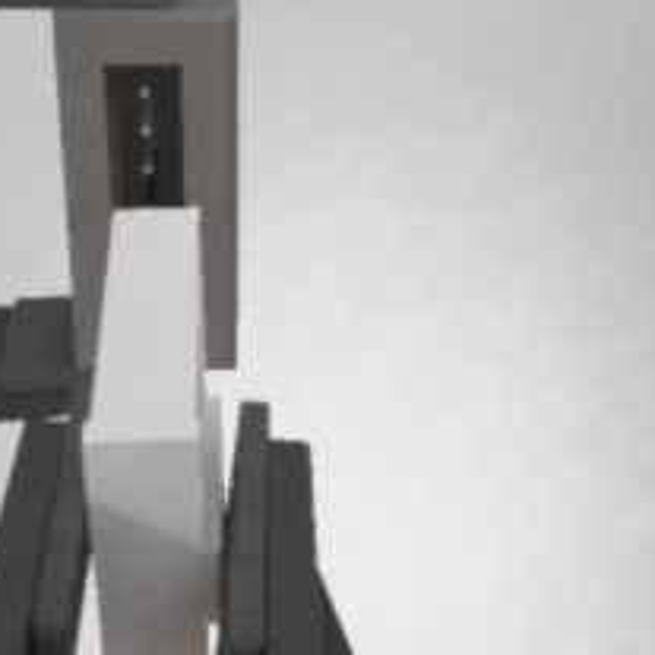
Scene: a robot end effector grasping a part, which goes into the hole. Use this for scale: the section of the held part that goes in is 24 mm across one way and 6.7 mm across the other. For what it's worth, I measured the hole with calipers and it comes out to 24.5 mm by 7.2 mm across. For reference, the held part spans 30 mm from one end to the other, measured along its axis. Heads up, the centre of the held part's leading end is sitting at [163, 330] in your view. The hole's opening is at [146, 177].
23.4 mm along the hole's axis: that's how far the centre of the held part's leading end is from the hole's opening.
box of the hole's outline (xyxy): [103, 64, 186, 280]
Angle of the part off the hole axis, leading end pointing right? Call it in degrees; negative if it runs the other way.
-1
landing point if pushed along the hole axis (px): [177, 183]
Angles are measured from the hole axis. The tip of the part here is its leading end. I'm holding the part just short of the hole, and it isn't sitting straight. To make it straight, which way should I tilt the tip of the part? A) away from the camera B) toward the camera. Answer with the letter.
B
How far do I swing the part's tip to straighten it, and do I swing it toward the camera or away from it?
2°, toward the camera
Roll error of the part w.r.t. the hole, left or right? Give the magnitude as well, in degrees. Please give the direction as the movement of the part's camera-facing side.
left, 1°
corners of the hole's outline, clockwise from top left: [103, 64], [181, 64], [186, 280], [114, 280]
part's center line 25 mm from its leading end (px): [153, 541]
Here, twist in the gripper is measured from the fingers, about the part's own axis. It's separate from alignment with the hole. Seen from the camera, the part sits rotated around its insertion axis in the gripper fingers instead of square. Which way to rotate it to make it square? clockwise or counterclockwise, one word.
clockwise
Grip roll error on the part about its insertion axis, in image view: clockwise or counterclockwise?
counterclockwise
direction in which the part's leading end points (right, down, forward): [-0.06, -0.49, 0.87]
